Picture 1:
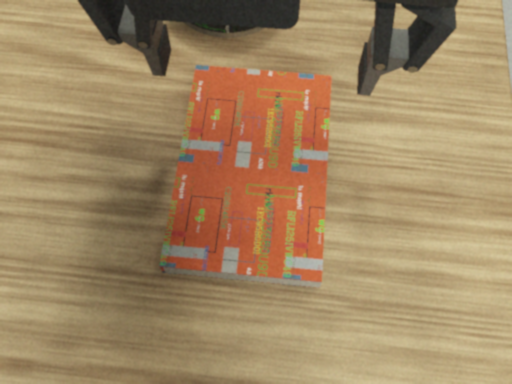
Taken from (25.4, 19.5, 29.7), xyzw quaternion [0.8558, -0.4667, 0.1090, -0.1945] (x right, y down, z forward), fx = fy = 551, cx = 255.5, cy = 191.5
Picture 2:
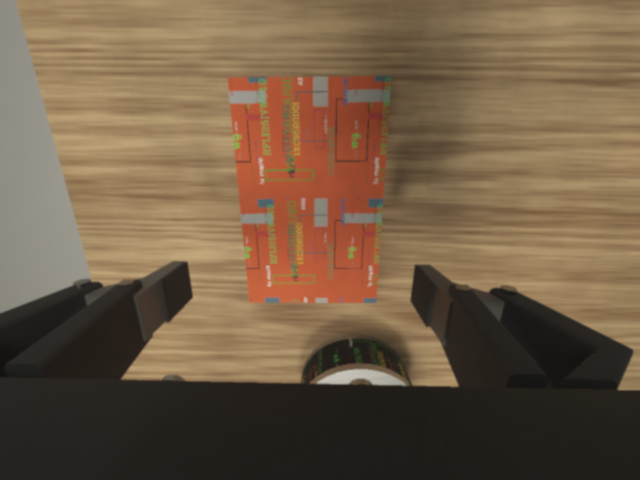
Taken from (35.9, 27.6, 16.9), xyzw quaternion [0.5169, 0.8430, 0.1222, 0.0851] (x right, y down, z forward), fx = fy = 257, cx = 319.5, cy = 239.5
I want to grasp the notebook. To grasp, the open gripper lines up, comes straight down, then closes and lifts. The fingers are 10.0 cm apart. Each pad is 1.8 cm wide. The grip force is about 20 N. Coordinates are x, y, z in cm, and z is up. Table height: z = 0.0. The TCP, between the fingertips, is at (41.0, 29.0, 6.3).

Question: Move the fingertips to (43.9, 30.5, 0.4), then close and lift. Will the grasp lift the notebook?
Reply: Yes.
